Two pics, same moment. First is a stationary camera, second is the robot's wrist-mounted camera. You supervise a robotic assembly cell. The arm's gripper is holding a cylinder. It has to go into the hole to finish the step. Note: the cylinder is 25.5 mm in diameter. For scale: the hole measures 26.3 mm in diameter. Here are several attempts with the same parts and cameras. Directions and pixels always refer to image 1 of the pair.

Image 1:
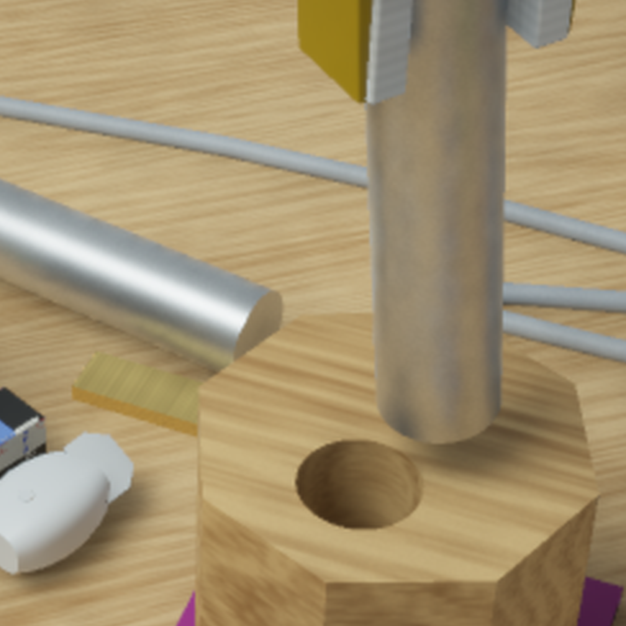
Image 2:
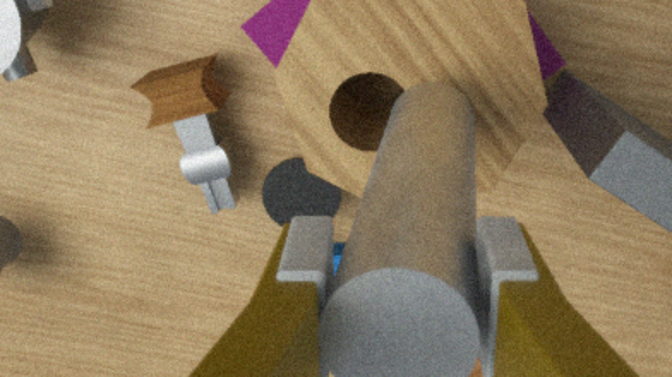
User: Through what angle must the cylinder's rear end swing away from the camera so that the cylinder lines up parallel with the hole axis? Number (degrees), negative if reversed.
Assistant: 4
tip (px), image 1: (438, 397)
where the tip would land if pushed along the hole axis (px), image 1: (433, 449)

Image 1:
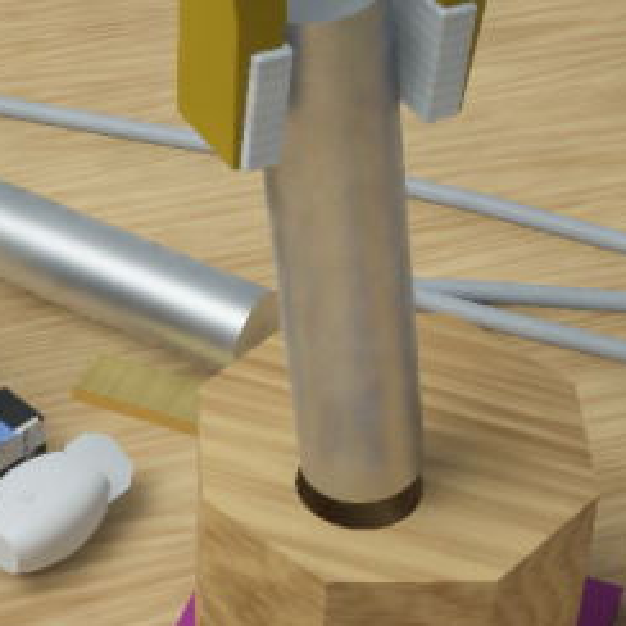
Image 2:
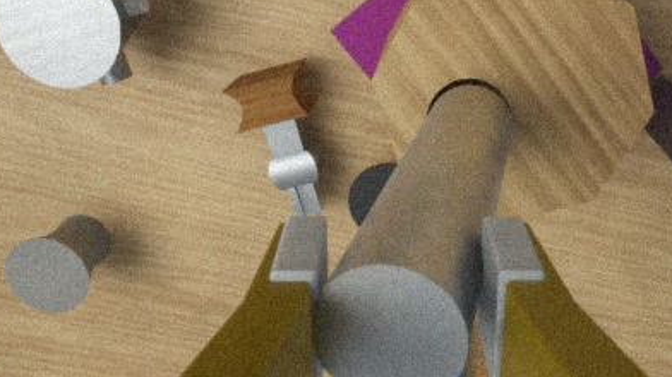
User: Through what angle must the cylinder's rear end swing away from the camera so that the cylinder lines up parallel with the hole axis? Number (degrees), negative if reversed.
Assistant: 5
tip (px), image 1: (361, 454)
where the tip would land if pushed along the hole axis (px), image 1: (359, 483)

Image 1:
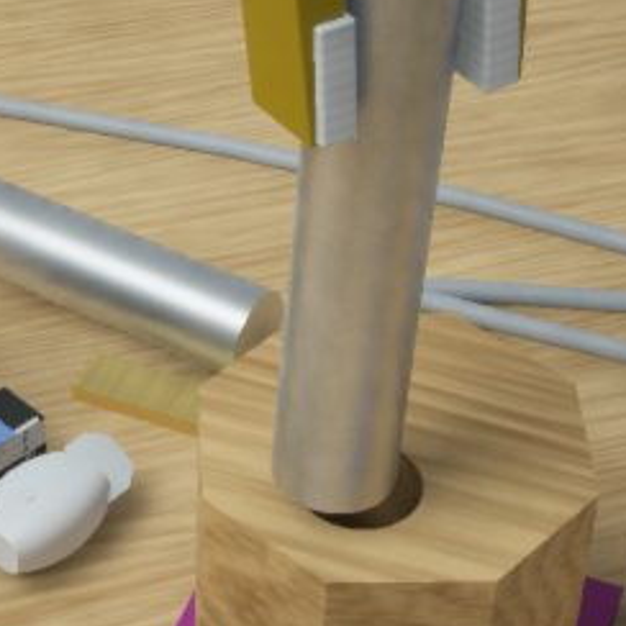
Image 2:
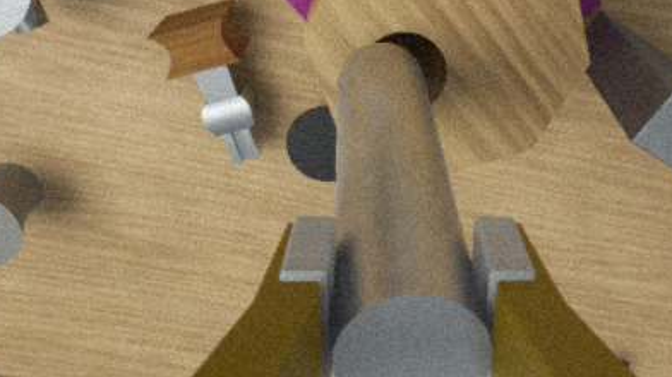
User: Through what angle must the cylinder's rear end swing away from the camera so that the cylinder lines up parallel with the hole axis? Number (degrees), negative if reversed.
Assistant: -1
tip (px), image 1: (333, 469)
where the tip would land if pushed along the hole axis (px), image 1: (331, 496)
